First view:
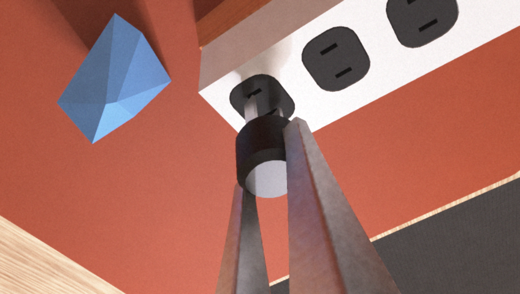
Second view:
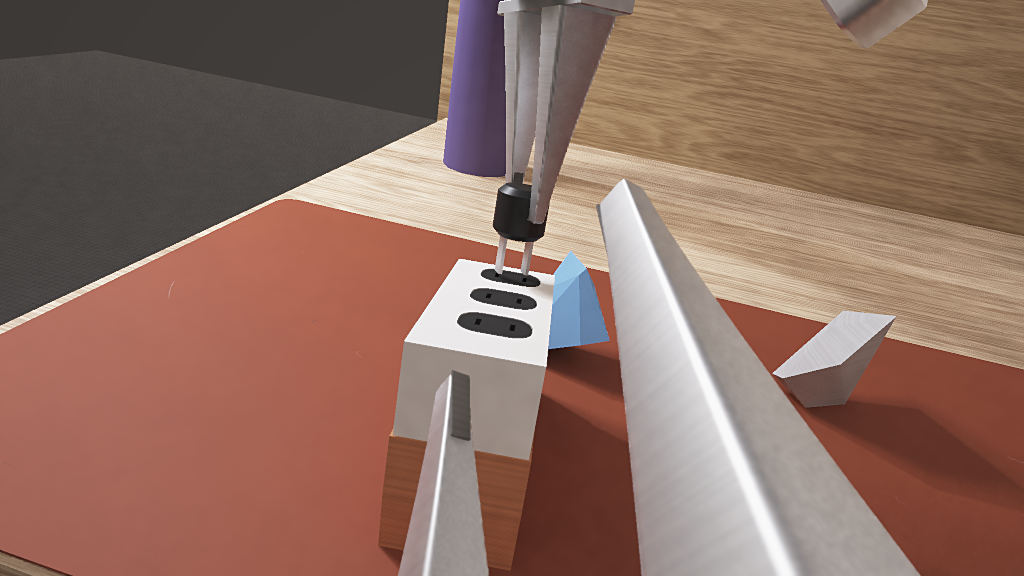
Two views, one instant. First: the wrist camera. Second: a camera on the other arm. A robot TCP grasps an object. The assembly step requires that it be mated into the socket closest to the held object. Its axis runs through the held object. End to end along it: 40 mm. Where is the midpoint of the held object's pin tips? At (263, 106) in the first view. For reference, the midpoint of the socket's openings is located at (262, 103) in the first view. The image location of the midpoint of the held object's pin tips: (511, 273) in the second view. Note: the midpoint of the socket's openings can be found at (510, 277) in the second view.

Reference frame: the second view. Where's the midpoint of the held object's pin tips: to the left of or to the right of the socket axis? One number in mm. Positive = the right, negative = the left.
-0.1
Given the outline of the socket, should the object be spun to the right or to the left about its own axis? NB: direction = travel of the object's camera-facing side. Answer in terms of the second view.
left
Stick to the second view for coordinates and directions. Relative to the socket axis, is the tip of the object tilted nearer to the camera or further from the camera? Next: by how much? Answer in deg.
1 degree further
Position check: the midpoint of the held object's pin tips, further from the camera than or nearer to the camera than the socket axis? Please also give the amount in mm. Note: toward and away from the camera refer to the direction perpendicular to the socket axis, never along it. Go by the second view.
0.1 mm further
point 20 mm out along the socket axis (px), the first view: (266, 136)
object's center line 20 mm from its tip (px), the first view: (267, 139)
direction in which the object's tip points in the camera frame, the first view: [-0.07, -0.69, 0.72]
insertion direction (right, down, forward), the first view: [-0.06, -0.70, 0.72]
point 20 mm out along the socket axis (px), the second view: (517, 235)
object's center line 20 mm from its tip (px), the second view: (518, 231)
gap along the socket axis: 1.9 mm
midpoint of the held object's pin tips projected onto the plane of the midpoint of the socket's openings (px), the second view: (510, 277)
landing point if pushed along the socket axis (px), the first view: (262, 103)
